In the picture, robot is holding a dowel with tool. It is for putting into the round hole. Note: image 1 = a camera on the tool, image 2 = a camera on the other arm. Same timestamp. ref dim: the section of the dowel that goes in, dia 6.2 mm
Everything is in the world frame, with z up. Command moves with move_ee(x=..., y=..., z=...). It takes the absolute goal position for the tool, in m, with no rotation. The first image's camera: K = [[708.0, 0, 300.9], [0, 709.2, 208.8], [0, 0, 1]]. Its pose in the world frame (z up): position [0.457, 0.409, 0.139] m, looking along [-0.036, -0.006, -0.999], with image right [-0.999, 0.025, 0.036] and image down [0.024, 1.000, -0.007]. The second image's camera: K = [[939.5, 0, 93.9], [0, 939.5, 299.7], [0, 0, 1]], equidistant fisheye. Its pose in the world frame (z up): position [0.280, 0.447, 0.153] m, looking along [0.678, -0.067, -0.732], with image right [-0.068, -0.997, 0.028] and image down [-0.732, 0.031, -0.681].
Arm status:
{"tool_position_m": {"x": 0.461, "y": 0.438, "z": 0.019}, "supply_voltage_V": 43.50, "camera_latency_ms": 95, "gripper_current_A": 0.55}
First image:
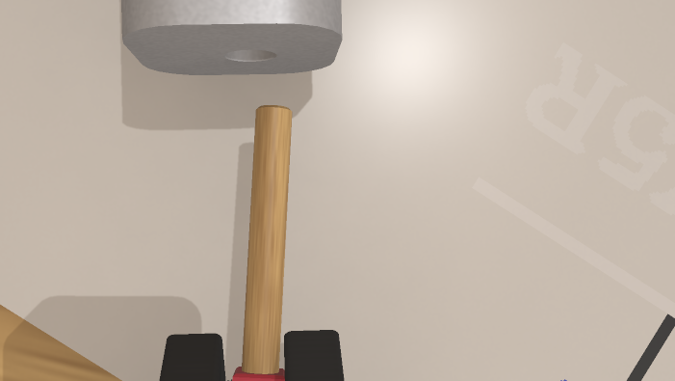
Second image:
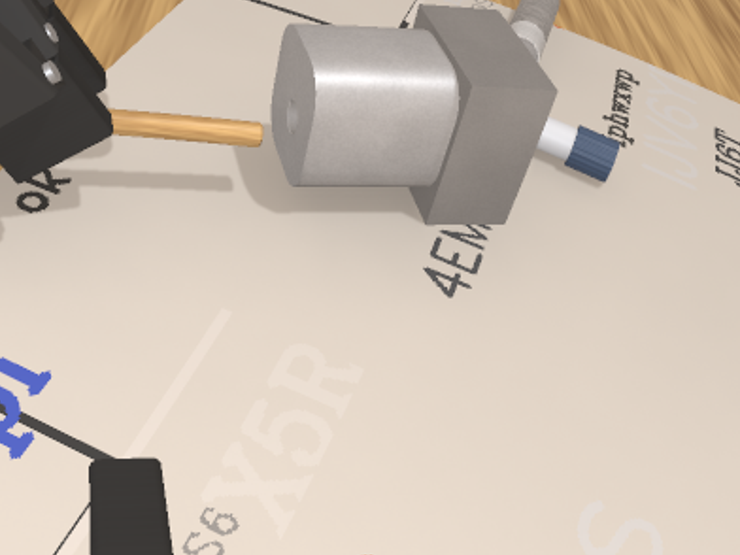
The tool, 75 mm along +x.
move_ee(x=0.536, y=0.438, z=0.019)
